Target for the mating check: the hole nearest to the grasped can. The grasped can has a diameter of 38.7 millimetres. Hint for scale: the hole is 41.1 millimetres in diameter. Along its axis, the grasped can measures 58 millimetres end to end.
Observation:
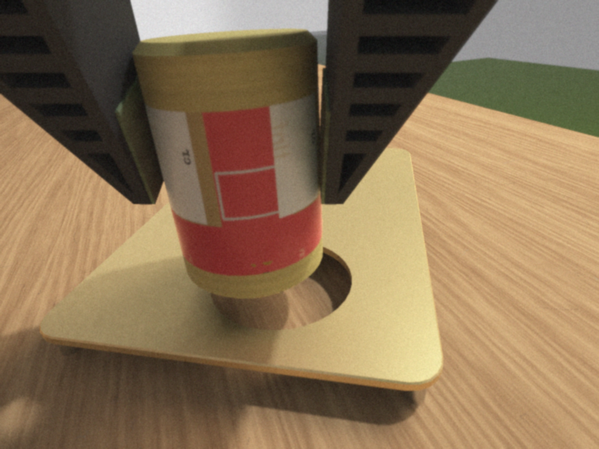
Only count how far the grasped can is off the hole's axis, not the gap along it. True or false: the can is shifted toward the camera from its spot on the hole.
False
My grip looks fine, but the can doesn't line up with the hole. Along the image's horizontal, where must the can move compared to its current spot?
To the right of it.
